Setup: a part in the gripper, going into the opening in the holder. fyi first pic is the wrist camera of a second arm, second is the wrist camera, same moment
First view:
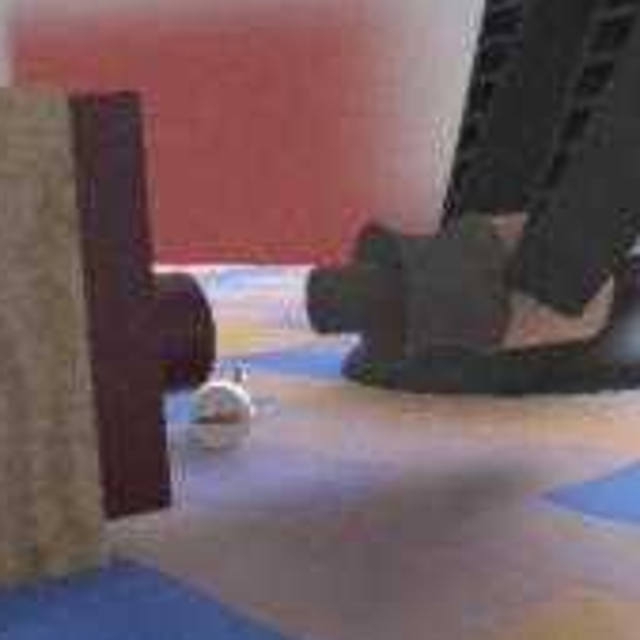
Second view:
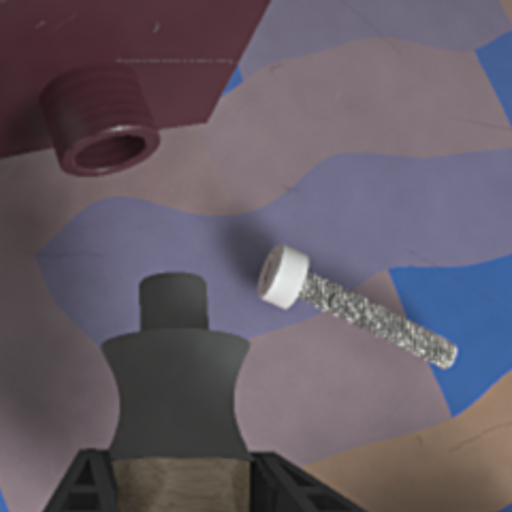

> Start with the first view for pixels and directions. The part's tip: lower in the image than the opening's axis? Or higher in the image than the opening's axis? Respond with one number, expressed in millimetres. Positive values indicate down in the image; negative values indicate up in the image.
-2.2

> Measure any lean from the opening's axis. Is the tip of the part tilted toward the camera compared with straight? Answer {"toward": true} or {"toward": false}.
{"toward": false}

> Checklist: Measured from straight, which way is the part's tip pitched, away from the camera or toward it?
The tip is pitched 14.2° away from the camera.

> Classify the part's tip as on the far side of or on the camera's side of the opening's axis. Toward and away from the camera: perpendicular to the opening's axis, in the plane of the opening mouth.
far side

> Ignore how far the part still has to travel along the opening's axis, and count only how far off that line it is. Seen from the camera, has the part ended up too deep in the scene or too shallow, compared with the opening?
Too deep
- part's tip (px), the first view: [315, 302]
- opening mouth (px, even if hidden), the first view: [187, 330]
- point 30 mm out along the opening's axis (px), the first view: [319, 313]
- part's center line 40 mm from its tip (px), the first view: [491, 282]
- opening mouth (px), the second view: [110, 154]
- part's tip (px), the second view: [172, 282]
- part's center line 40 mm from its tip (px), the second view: [178, 478]
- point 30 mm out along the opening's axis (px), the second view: [151, 280]
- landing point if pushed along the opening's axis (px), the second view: [128, 147]
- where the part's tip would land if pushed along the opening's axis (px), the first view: [176, 320]

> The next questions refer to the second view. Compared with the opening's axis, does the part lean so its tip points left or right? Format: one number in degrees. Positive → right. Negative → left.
13.4

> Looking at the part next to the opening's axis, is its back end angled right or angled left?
left
